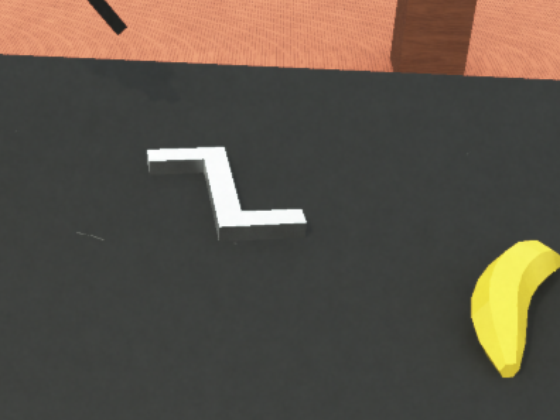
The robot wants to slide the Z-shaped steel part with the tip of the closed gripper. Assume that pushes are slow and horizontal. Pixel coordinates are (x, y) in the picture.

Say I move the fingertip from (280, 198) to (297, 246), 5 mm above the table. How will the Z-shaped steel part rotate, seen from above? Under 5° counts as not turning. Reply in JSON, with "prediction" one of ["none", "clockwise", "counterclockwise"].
{"prediction": "clockwise"}
